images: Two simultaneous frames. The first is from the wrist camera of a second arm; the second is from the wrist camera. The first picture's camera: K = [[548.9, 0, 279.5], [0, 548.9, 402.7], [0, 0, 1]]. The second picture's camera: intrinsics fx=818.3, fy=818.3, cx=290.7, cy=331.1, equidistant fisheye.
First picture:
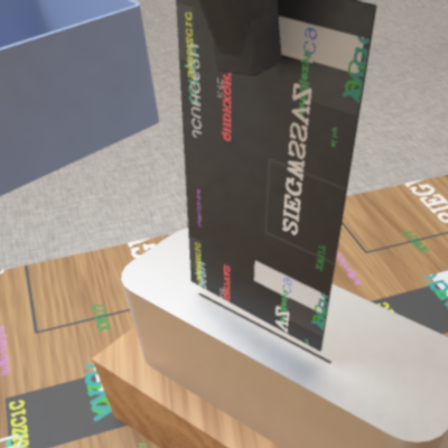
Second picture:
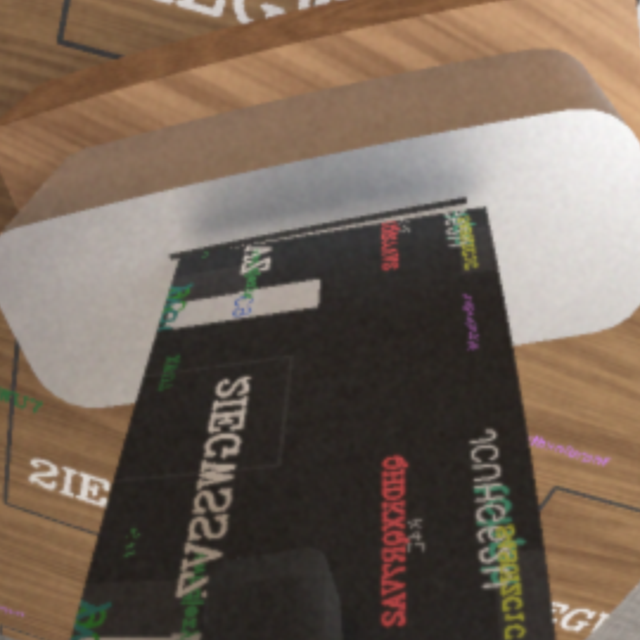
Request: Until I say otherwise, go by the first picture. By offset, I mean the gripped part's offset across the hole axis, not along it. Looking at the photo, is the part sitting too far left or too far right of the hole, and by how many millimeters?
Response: Too far left, 2.7 mm

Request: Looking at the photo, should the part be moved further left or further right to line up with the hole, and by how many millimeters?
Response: Further right, 2.7 mm

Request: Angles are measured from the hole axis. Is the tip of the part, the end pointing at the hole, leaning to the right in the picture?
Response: No

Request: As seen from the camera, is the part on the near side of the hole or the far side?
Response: far

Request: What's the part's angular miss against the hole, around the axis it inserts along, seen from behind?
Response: 2 degrees clockwise

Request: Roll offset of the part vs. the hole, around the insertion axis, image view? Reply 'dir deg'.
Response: cw 2

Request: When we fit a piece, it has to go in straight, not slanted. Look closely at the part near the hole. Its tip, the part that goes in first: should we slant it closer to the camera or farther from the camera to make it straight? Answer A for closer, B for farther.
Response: B

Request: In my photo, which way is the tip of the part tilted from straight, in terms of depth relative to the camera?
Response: Toward the camera
